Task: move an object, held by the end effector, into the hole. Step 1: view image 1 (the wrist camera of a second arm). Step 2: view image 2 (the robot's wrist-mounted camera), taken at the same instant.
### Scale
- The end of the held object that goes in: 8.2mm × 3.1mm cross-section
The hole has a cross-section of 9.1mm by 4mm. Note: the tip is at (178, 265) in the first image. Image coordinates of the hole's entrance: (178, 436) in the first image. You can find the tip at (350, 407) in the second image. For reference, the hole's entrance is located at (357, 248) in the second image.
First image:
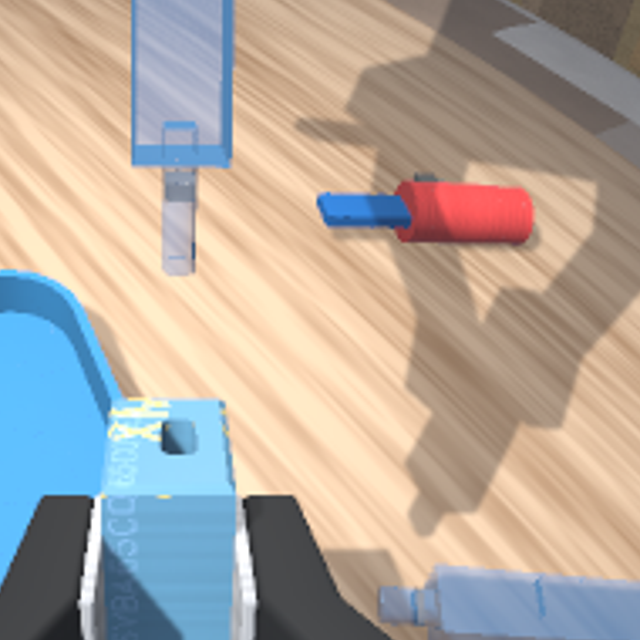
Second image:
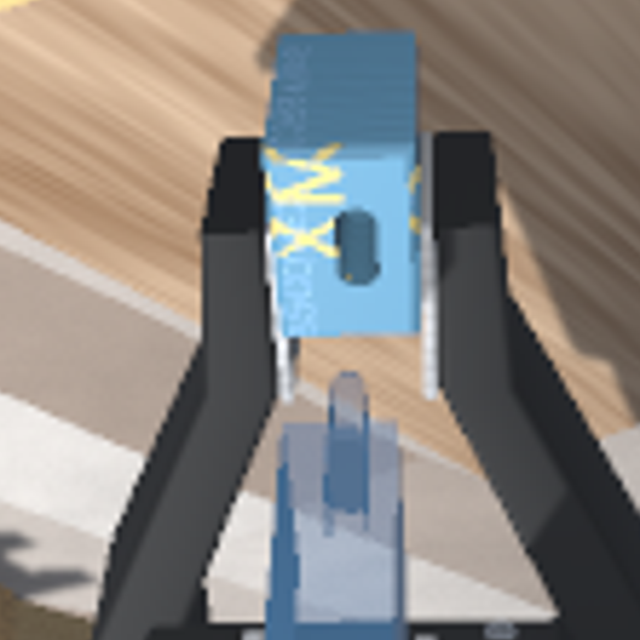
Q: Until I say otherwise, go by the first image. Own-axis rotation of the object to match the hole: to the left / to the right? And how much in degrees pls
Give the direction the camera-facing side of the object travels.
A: 1° left
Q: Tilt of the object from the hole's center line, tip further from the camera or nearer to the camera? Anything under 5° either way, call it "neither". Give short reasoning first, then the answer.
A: If it were straight, the object would be seen about 73° from end-on
It's seen about 75° from end-on
Its rear end leans 75 - 73 = 2° further from the camera, so its tip points nearer to the camera
So: neither
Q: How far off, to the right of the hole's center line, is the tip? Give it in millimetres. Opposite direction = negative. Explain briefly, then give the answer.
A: Tip at (178, 265), hole at (178, 436)
Gap along the axis ≈ 20.8 mm
Pushed straight in, it lands at (178, 446)
Its miss has a component of 0.5 px to the left
Scale that way ≈ 8.92 px/mm
Offset = 0.5 / 8.92 = 0.1 mm
So: -0.1
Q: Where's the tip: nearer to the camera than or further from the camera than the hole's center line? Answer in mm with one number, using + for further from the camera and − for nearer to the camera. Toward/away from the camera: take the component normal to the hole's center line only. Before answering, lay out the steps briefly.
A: The first image: tip at (178, 265), hole at (178, 436)
The second image: tip at (350, 407), hole at (357, 248)
Let g be the gap along the axis, d the offset away from the first image's camera, and s the offset to the right in the first image
s ≈ -0.1 mm
In the first image it looks 17.4 mm out along the axis: 0.89 g + 0.46 d = 17.4
In the second image it looks 13.9 mm out along the axis: 0.58 g - 0.81 d - 0.07 s = 13.9
Solving: g = 20.7 mm, d = -2.3 mm
So: -2.3
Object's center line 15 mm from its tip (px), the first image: (180, 119)
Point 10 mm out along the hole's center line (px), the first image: (179, 354)
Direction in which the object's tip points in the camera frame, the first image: [0.00, 0.89, 0.46]
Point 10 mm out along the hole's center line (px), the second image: (353, 311)
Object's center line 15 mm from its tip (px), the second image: (345, 525)
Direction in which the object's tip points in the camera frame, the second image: [0.01, -0.74, 0.68]
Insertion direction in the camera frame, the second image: [0.02, -0.76, 0.65]
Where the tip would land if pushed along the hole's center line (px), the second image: (357, 267)
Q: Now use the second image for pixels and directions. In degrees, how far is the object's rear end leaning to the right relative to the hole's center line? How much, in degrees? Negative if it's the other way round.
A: 0
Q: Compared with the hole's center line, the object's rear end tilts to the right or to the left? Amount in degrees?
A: 0°
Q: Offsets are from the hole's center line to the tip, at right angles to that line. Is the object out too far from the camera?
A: Yes
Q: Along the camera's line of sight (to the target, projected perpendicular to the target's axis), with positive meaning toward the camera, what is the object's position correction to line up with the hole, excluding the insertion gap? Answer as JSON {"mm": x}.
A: {"mm": 2.3}
